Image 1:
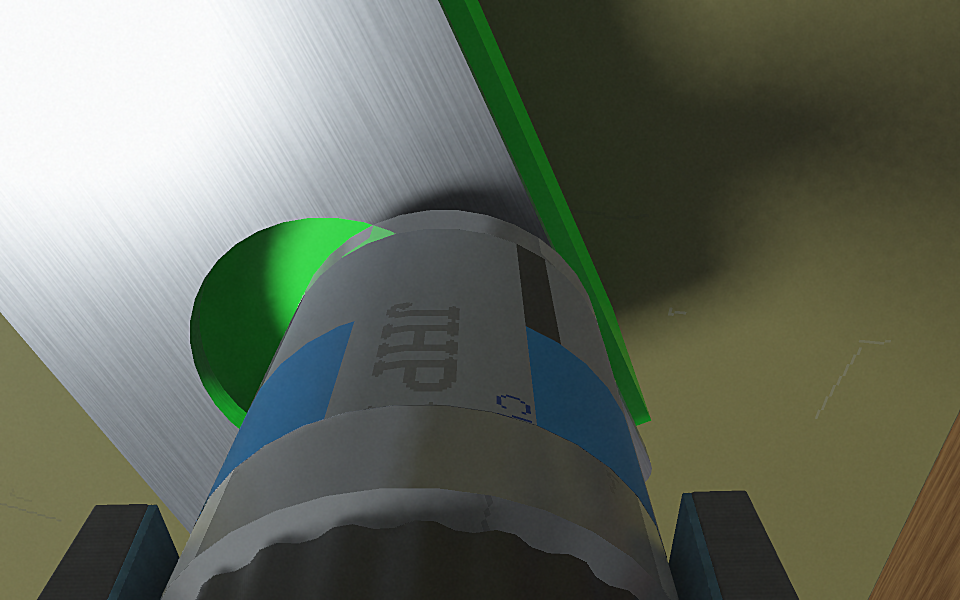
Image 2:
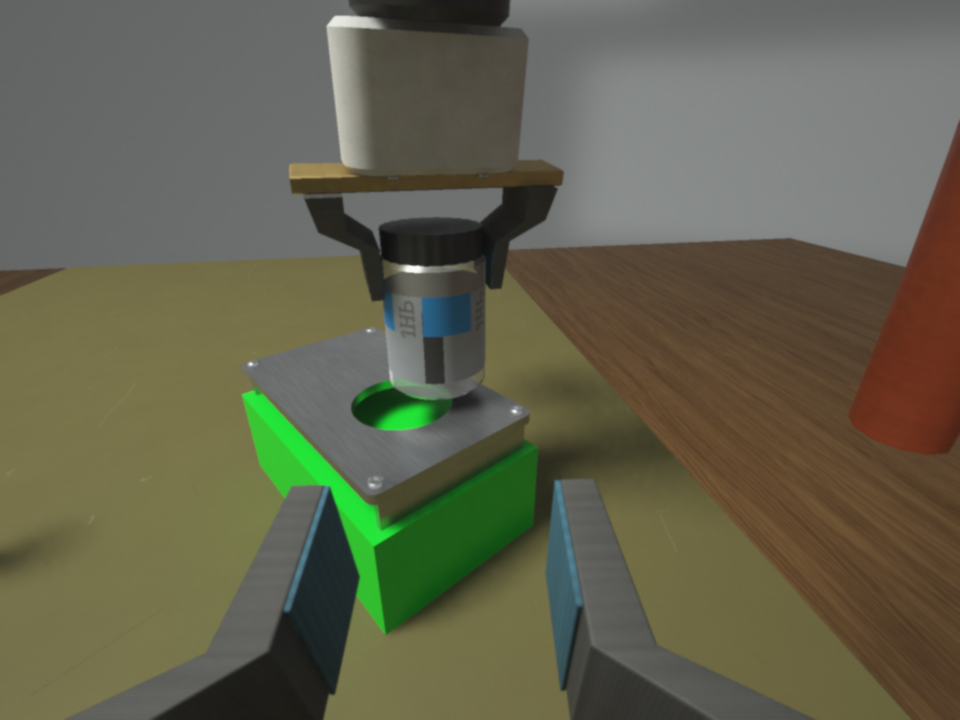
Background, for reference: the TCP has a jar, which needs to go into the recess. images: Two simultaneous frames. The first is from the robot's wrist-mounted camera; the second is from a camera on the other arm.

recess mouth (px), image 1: (336,353)
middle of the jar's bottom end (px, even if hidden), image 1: (447,346)
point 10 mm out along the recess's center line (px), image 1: (325,387)
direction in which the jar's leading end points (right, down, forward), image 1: [0.00, -0.45, 0.89]
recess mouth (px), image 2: (402,401)
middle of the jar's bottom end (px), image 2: (438,378)
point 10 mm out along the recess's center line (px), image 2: (401,382)
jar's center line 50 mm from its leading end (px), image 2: (433,277)
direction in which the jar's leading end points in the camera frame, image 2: [0.00, 0.90, 0.43]
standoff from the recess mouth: 6.9 mm
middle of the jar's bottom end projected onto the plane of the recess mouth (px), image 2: (438,390)
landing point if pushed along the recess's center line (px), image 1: (449,324)

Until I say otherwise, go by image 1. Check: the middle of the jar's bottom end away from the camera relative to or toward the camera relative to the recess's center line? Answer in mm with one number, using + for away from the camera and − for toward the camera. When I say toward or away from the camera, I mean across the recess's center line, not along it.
-9.4

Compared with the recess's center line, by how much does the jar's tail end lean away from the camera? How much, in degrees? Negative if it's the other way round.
0

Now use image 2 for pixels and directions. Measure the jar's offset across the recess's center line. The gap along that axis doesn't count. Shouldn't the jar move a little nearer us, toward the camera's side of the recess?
Yes

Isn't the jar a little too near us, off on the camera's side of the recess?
No
